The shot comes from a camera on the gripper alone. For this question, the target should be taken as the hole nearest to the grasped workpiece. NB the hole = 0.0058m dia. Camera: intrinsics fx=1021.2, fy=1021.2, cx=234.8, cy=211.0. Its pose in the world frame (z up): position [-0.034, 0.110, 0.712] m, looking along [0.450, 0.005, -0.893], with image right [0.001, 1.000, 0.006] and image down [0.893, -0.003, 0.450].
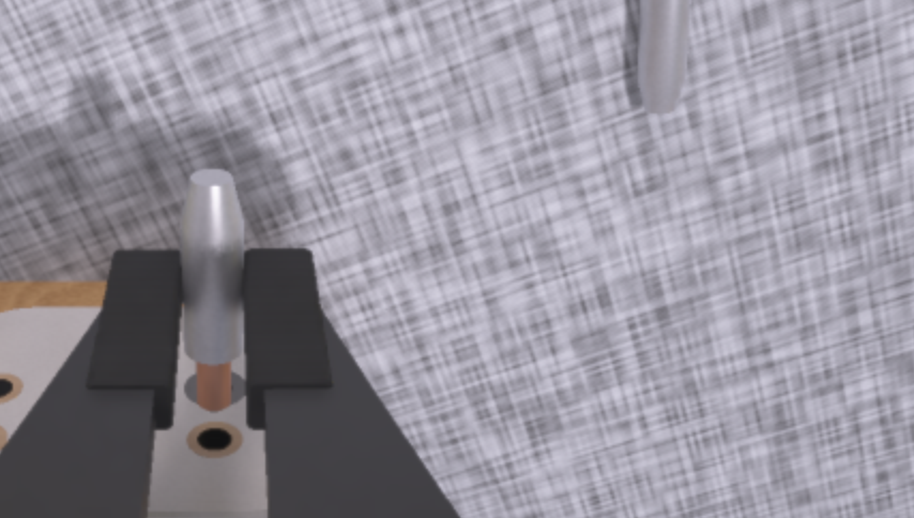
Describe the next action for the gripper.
It's lined up and straight, so guide it straight in.
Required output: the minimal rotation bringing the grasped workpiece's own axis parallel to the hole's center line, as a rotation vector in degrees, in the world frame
[0, 0, 0]
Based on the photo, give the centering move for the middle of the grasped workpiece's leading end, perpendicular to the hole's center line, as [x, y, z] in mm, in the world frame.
[0.0, 0.0, 0.1]
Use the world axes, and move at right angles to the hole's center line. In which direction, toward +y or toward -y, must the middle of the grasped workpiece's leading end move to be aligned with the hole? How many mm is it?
0.0 mm
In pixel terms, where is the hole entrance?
(214, 439)
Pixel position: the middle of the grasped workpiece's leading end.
(214, 404)
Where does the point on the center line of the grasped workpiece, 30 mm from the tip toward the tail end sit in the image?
(212, 239)
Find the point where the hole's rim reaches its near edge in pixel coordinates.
(214, 451)
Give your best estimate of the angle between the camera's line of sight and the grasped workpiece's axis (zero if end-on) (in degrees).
52°
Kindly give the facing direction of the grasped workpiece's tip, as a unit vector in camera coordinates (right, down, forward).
[0.00, 0.89, 0.45]
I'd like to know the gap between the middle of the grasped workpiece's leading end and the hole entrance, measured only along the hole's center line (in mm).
7.0 mm
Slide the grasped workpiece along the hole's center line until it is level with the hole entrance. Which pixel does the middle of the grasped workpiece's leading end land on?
(214, 439)
